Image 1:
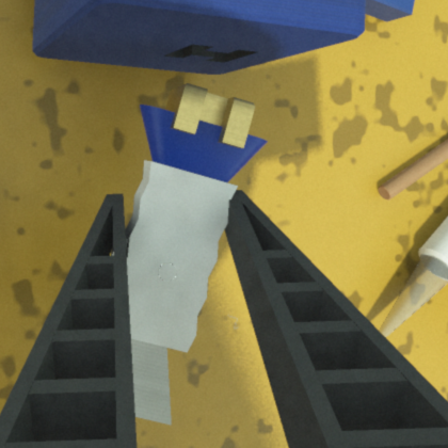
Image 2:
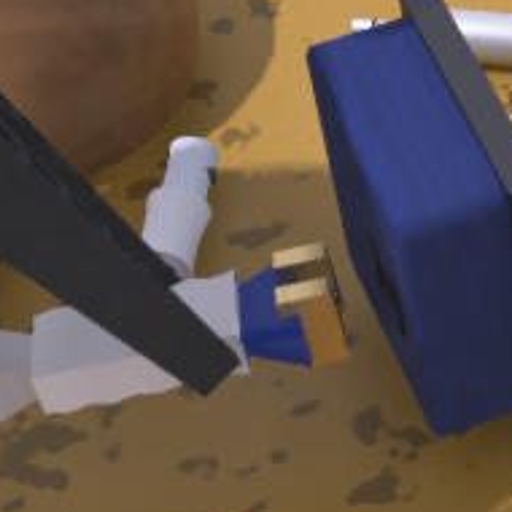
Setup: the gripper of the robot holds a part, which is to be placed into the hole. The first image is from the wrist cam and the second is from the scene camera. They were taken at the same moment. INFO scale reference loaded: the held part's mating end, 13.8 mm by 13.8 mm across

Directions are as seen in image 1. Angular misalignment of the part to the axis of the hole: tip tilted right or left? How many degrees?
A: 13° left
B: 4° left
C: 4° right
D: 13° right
D
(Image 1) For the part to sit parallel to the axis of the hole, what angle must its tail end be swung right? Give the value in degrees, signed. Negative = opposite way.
13
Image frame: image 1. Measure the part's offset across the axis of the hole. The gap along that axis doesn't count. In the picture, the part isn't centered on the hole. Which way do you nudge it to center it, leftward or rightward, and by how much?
Leftward, 0.8 mm
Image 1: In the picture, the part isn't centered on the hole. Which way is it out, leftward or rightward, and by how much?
Rightward, 0.8 mm
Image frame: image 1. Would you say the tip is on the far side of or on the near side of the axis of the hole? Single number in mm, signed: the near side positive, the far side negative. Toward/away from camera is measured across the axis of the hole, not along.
1.4
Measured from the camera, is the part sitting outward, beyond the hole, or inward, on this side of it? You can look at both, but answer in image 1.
Inward
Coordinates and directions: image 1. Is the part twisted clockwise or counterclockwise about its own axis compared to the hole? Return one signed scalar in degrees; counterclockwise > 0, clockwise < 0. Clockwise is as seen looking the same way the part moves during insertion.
11
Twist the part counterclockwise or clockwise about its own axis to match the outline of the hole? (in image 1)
clockwise
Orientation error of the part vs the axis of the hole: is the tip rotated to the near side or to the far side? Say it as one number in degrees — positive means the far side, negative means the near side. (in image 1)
2
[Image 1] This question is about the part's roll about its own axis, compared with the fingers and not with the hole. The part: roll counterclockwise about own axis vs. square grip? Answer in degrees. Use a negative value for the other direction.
-7
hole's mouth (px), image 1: [209, 54]
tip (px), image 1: [211, 95]
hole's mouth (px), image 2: [388, 289]
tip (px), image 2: [338, 299]
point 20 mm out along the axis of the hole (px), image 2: [270, 329]
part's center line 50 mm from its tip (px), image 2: [31, 366]
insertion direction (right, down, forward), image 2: [0.92, -0.33, 0.22]
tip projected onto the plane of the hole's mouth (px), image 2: [387, 283]
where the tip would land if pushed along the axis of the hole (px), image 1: [213, 52]
